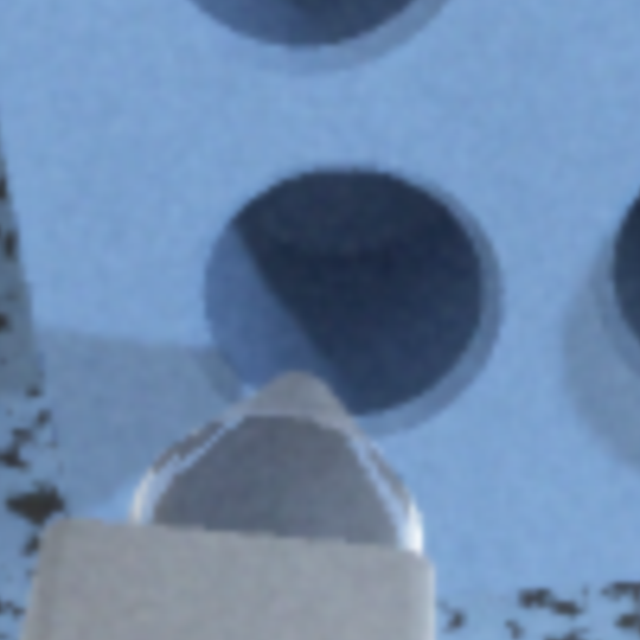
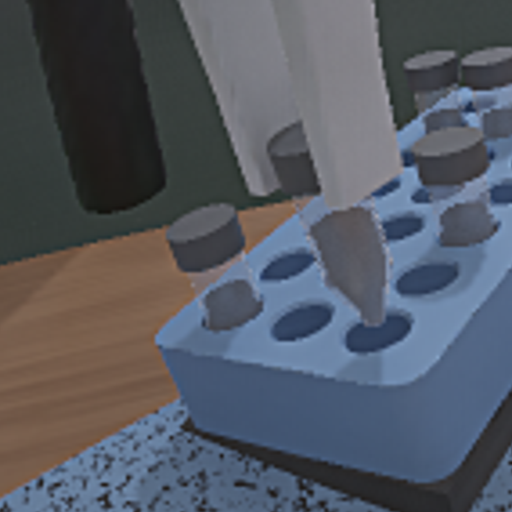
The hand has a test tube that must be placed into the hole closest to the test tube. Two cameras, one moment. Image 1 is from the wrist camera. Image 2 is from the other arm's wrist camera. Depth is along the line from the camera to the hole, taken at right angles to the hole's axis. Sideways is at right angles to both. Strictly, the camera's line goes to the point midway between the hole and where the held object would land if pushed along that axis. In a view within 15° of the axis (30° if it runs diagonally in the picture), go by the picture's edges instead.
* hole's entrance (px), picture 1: [342, 306]
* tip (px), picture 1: [297, 402]
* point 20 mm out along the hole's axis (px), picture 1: [337, 449]
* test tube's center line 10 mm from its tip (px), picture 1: [285, 474]
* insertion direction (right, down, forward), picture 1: [0.09, -0.65, 0.76]
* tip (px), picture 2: [376, 322]
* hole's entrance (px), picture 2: [375, 329]
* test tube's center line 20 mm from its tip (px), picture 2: [356, 265]
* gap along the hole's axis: 5.7 mm
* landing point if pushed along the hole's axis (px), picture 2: [381, 338]
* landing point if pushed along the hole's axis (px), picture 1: [299, 363]
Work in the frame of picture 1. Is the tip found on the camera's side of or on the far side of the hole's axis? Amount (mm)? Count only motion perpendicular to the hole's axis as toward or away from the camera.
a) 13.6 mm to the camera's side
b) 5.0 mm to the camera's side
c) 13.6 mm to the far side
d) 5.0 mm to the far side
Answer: d
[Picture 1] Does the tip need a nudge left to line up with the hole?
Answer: no
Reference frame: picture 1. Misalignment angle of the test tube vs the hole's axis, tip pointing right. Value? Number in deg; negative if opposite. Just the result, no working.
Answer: 3
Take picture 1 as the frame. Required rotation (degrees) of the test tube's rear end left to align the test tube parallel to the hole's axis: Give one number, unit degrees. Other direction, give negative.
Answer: -3
